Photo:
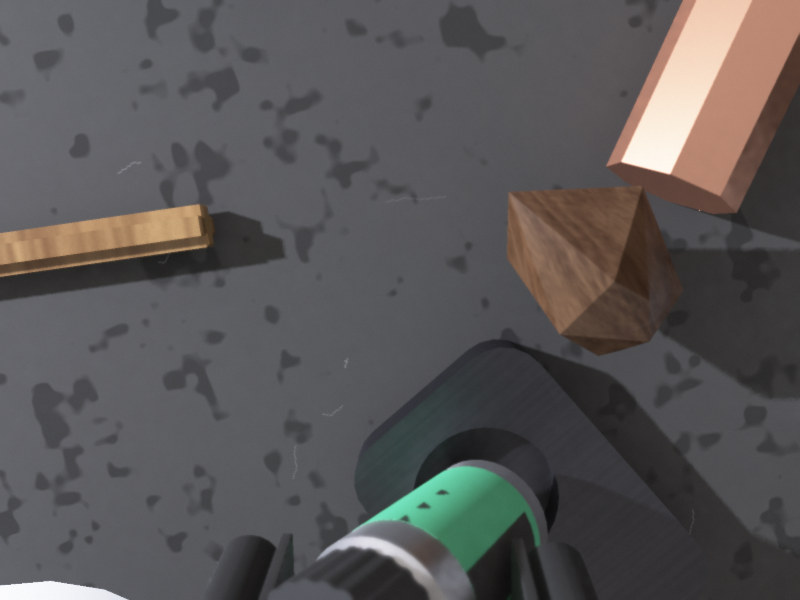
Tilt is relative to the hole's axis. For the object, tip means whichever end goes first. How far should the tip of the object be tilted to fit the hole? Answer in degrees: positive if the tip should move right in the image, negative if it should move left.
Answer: -26°

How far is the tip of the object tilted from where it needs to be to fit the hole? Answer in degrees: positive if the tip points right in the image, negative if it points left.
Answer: +26°

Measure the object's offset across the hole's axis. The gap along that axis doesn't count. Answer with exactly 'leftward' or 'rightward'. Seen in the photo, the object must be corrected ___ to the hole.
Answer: rightward

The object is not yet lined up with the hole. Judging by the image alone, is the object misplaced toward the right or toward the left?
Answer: Toward the left

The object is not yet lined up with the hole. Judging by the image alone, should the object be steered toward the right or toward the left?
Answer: Toward the right

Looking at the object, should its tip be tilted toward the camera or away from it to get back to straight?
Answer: toward

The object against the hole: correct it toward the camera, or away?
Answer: toward the camera
